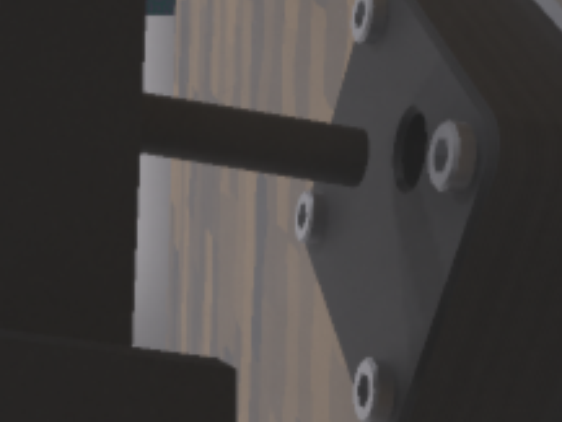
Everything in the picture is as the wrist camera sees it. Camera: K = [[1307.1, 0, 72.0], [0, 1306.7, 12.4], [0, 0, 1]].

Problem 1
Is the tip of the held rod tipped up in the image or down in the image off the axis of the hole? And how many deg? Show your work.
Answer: Tip at [357, 157]
20 mm back along its center line: [161, 125]
If it were straight, that would be at [160, 130]
The difference has a component of 4.9 px up in the image
At about 10.3 px/mm, that's 4.9 / 10.3 = 0.5 mm
Its back end leans asin(0.5 / 20) = 1° that way, so its tip points down in the image
Answer: 1° down

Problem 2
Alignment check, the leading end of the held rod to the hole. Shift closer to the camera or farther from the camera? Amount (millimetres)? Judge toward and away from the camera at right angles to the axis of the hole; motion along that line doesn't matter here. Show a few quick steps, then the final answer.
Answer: Tip at [357, 157], hole at [409, 149]
Gap along the axis ≈ 4.1 mm
Pushed straight in, it lands at [397, 163]
Its miss has a component of 10.0 px farther from the camera
Scale that way ≈ 3.68 px/mm
Offset = 10.0 / 3.68 = 2.7 mm
Answer: 2.7 mm closer
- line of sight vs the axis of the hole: 69°
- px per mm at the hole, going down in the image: 10.3
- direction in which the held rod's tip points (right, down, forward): [0.98, 0.17, 0.12]
